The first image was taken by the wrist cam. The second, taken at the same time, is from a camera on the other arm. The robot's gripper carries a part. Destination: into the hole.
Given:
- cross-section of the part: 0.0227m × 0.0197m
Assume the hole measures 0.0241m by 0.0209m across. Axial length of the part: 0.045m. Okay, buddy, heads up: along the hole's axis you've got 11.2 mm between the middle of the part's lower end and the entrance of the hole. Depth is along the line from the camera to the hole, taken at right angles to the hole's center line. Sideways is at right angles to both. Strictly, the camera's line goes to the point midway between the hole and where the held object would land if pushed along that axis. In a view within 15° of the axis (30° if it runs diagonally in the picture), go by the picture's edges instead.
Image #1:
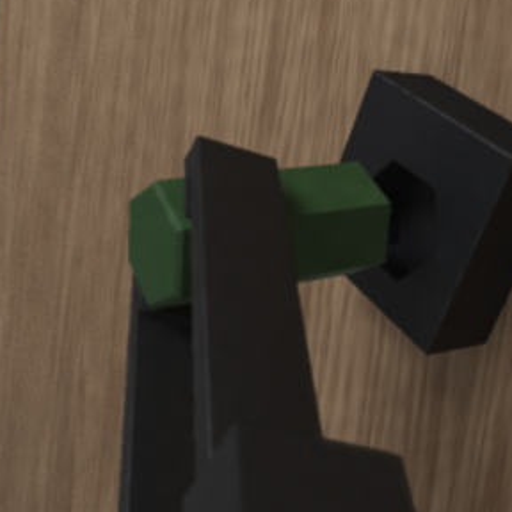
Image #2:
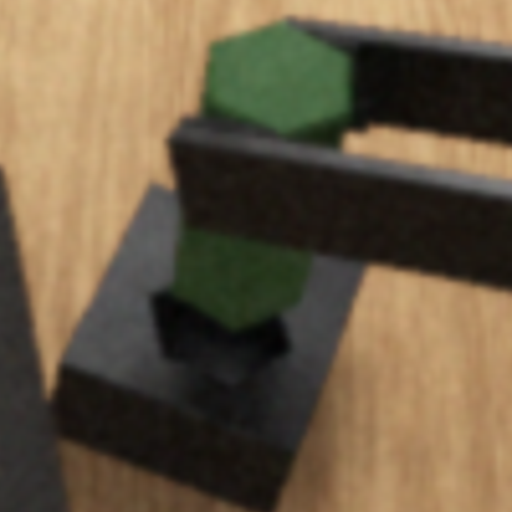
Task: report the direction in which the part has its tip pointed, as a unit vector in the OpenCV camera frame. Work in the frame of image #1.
[0.87, -0.04, 0.50]
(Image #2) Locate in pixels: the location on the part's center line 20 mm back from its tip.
[255, 190]
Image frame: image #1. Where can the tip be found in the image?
[356, 218]
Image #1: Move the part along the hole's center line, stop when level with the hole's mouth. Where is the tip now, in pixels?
[396, 216]
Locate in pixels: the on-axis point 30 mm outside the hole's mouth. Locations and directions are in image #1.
[279, 226]
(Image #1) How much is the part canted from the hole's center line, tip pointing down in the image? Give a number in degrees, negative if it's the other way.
-4
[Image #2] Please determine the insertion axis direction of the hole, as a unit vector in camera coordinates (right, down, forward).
[-0.03, 0.71, 0.70]
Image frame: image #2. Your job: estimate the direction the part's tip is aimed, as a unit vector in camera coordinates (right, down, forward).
[0.03, 0.66, 0.75]
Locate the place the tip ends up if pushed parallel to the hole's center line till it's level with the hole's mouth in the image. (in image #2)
[222, 318]
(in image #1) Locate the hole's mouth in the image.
[394, 220]
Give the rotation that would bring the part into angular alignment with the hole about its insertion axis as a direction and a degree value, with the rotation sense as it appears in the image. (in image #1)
anticlockwise 13 deg
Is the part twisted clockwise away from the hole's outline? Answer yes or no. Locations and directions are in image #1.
Yes
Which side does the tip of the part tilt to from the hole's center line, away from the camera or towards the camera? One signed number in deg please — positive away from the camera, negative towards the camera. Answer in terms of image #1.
-4
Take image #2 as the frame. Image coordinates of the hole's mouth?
[220, 322]
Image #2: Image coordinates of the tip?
[236, 272]
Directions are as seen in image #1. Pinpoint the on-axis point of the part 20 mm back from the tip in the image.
[271, 229]
